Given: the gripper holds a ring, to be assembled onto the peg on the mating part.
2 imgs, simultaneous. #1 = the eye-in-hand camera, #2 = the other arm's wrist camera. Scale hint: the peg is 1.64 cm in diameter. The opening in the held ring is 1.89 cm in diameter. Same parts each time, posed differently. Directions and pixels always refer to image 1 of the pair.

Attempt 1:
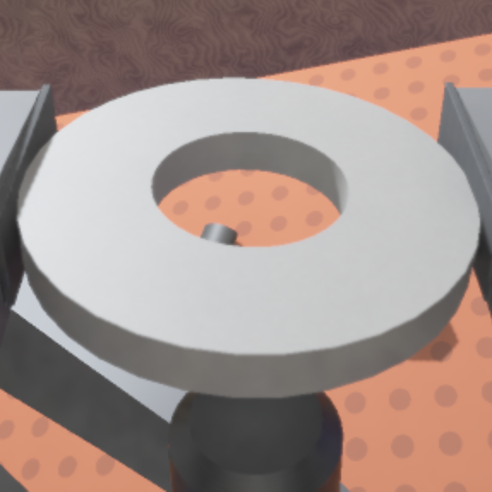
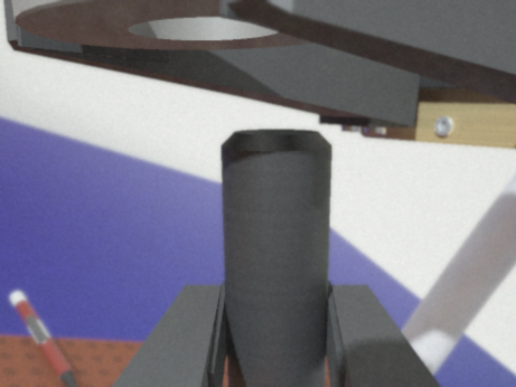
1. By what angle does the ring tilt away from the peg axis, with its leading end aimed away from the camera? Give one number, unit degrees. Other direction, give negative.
0
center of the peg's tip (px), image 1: (255, 416)
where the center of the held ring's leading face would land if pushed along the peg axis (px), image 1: (249, 321)
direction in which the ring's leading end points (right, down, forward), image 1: [-0.05, 0.88, 0.47]

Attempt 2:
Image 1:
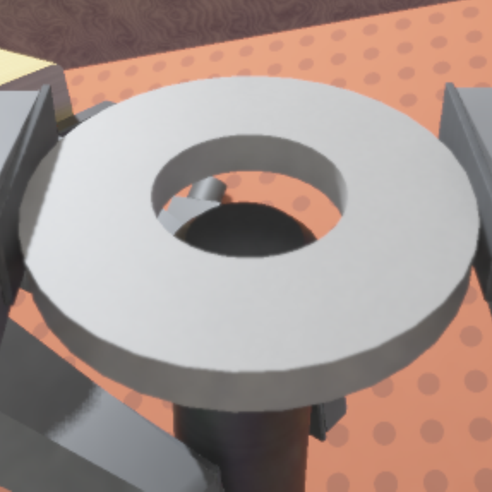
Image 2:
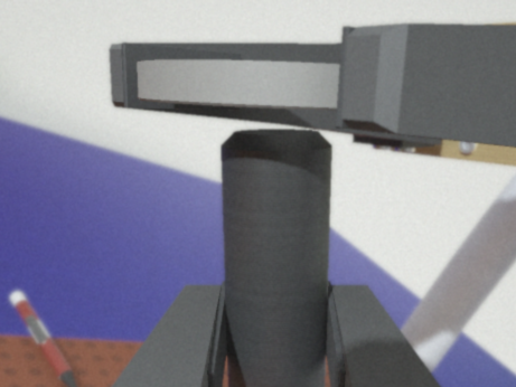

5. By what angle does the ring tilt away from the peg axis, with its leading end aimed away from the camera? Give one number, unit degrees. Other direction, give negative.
2
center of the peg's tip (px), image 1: (244, 238)
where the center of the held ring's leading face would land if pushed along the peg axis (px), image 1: (249, 257)
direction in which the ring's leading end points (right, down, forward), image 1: [0.00, 0.86, 0.51]

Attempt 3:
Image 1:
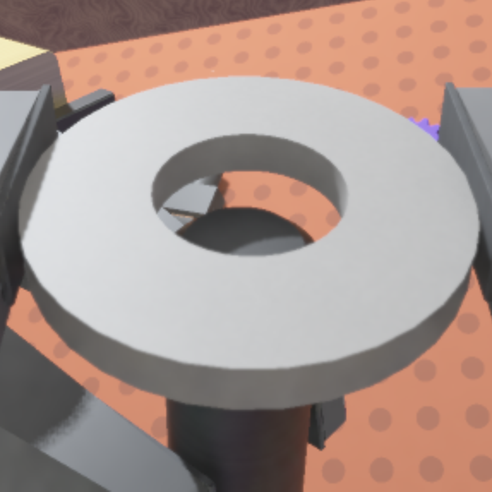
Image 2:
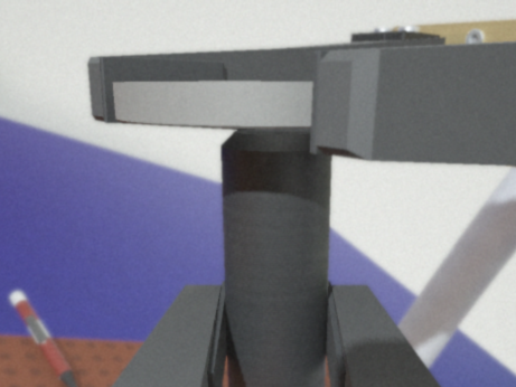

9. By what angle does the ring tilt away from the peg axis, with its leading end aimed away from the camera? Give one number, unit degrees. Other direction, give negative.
0
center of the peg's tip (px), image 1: (242, 245)
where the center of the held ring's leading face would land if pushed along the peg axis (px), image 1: (248, 242)
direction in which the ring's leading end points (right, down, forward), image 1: [-0.03, 0.86, 0.51]

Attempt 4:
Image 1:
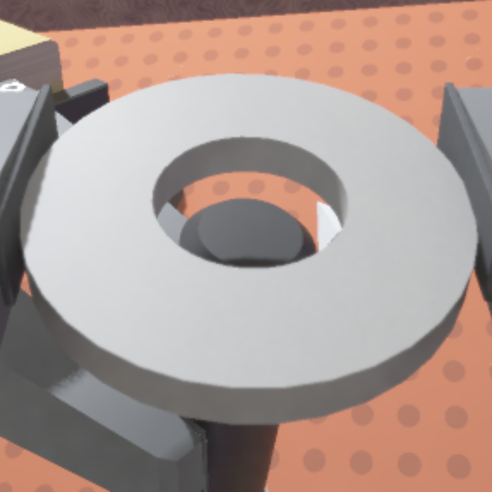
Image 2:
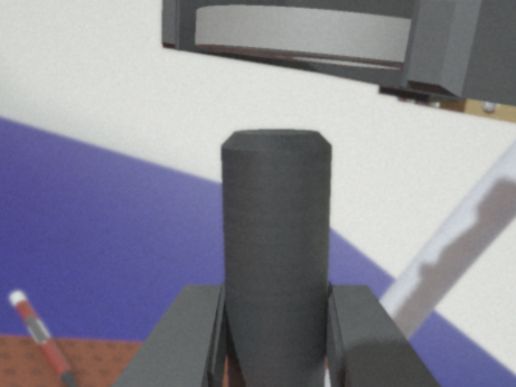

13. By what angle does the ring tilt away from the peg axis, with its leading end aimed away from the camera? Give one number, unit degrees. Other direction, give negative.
4
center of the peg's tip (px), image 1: (250, 231)
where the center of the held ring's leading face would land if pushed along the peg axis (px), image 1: (237, 302)
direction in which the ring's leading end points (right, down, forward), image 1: [-0.04, 0.83, 0.55]
